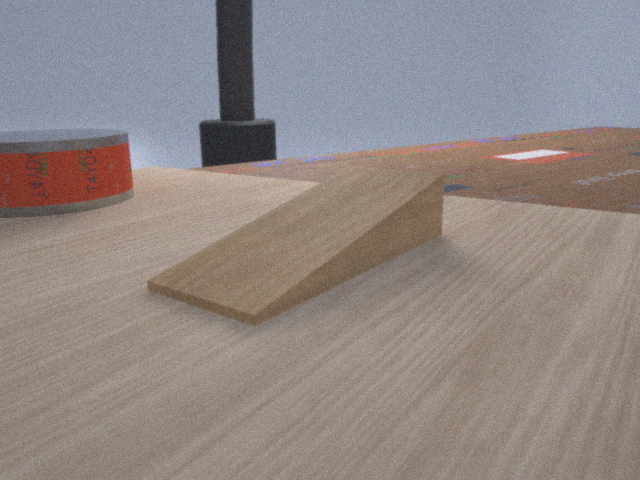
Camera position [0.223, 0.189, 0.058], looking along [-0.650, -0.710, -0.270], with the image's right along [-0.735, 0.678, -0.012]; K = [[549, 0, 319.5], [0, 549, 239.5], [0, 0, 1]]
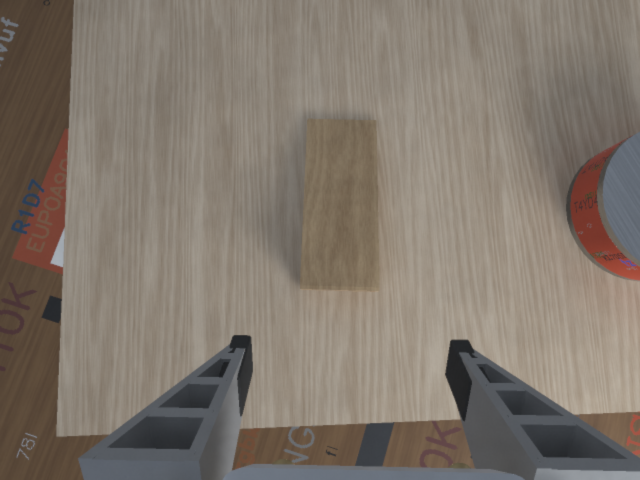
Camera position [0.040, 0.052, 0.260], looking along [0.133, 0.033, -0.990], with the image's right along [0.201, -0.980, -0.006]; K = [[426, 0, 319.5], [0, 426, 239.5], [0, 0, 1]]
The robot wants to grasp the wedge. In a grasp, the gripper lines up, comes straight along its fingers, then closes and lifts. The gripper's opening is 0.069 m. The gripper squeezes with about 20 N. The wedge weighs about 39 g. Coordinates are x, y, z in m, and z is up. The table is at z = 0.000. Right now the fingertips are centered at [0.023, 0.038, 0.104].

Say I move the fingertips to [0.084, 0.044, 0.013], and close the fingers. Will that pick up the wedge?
Yes.

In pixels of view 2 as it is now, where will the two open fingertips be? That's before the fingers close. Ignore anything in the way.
[290, 227] and [408, 229]

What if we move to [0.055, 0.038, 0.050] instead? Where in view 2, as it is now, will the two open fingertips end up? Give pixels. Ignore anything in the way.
[284, 274] and [425, 277]

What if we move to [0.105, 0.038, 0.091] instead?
[301, 148] and [470, 151]

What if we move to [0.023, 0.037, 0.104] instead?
[255, 354] and [449, 357]

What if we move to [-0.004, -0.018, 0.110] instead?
[399, 472] and [609, 476]

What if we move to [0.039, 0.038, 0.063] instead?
[275, 306] and [426, 308]

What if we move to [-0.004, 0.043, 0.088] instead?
[233, 416] and [412, 420]

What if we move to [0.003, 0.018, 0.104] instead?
[296, 423] and [495, 427]

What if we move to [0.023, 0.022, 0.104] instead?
[297, 363] and [492, 366]
